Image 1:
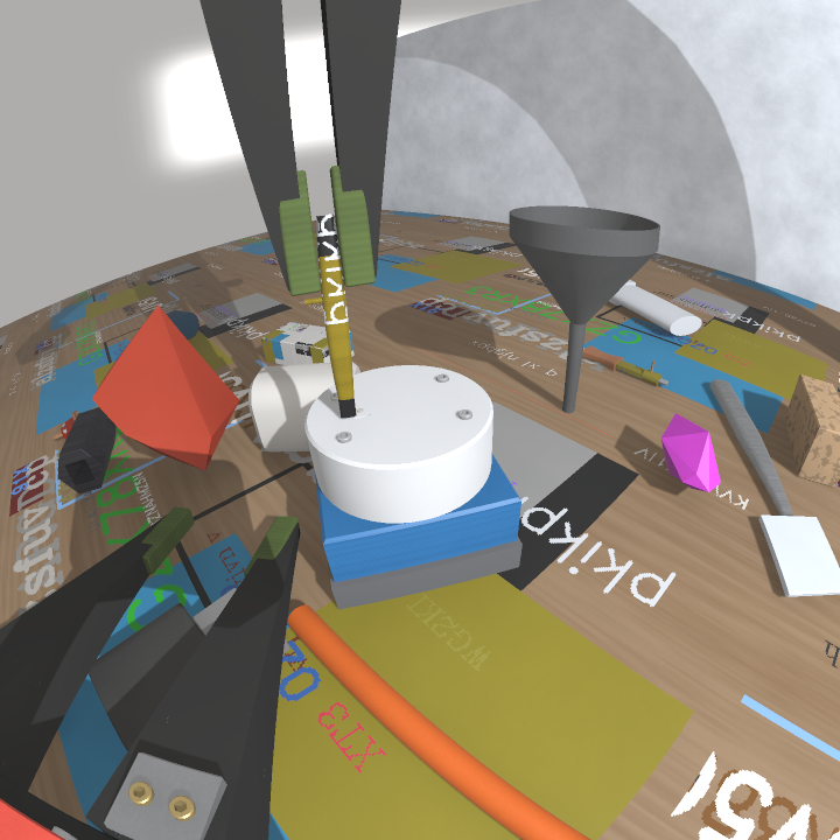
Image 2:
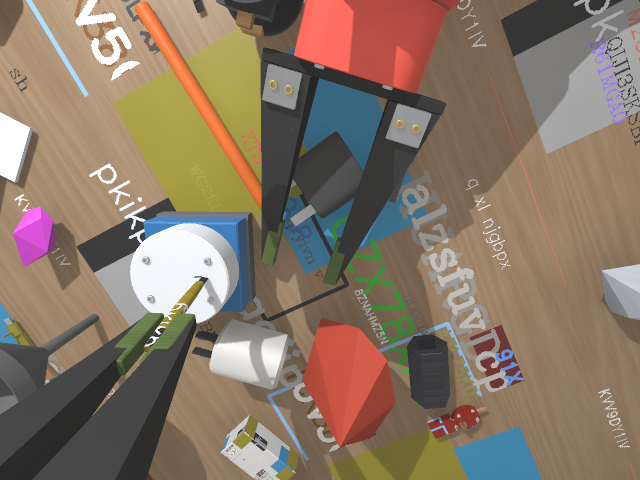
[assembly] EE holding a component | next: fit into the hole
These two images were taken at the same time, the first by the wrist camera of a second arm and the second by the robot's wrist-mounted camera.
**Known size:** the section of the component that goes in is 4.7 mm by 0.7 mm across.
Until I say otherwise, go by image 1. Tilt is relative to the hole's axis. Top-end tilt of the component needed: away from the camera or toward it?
The top end needs tilting 10° toward the camera.
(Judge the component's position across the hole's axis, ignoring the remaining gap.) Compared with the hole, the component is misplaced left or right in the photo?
Left
